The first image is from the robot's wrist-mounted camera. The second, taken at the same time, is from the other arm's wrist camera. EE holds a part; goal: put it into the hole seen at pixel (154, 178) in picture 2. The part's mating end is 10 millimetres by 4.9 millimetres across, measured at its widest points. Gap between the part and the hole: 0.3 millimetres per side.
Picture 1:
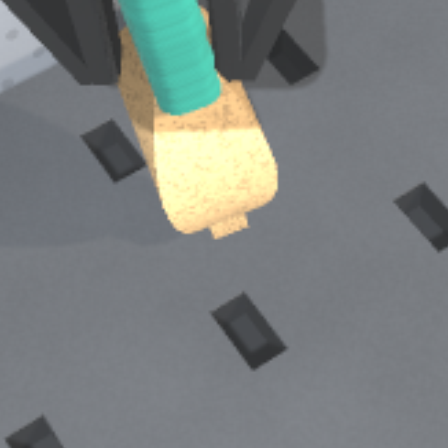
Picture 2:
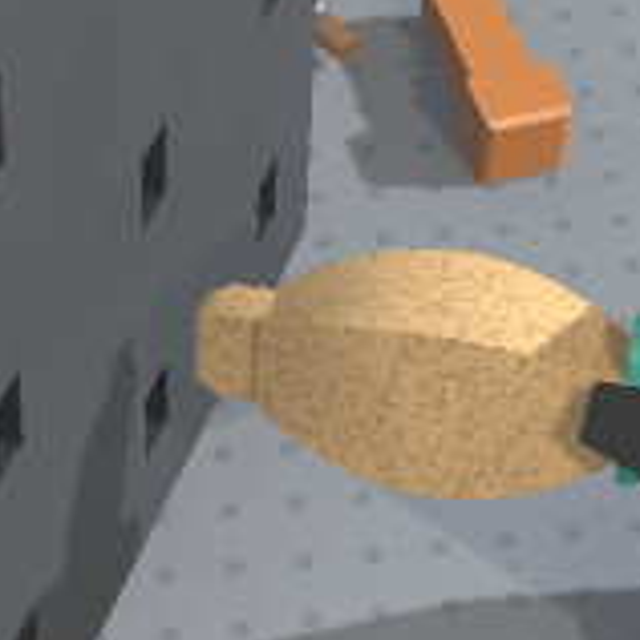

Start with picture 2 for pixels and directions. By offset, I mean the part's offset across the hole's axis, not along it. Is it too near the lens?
No

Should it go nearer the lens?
Yes

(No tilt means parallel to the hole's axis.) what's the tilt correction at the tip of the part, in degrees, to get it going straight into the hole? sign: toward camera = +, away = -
-2°

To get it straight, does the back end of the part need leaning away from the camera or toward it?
Toward the camera

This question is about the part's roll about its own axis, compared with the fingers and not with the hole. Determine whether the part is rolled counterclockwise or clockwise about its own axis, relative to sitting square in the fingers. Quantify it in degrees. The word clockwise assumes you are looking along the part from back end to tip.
20° counterclockwise

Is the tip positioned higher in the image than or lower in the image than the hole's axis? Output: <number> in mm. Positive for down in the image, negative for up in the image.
13

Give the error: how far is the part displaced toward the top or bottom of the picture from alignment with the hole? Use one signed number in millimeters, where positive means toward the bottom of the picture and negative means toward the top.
+13 mm

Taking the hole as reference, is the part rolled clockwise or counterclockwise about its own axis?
Clockwise
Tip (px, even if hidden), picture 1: (221, 209)
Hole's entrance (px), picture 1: (248, 330)
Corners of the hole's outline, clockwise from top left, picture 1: (210, 312), (243, 291), (286, 348), (253, 369)
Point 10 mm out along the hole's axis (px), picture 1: (244, 295)
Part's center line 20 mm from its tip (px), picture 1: (200, 142)
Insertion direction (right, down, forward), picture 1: [0.02, 0.57, 0.82]
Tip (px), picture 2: (201, 336)
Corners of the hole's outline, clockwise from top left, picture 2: (165, 121), (165, 195), (143, 235), (142, 161)
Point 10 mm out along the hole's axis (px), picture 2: (251, 207)
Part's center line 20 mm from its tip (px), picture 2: (401, 366)
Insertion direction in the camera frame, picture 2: [-0.95, -0.26, 0.16]
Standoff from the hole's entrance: 7 mm
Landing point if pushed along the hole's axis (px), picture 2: (132, 314)
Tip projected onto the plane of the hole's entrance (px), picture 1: (224, 236)
